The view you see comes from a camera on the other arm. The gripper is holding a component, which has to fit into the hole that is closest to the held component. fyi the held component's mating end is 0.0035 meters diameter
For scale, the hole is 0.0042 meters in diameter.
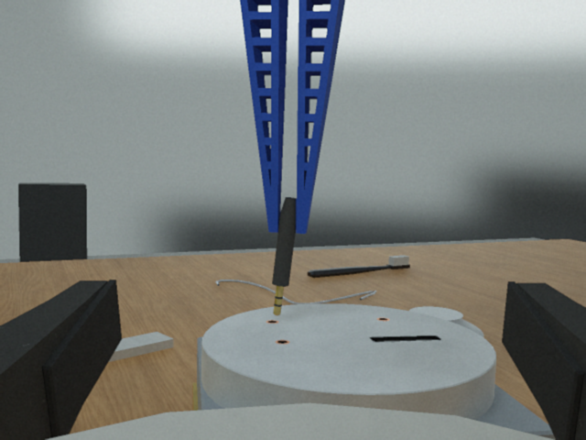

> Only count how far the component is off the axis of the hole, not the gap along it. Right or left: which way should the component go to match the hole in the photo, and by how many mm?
Left, 1.8 mm
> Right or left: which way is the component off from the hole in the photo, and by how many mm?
Right, 1.8 mm
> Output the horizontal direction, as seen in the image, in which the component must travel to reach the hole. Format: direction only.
left
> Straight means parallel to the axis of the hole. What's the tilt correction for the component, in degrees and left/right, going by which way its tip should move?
6° right
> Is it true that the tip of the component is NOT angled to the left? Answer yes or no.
no
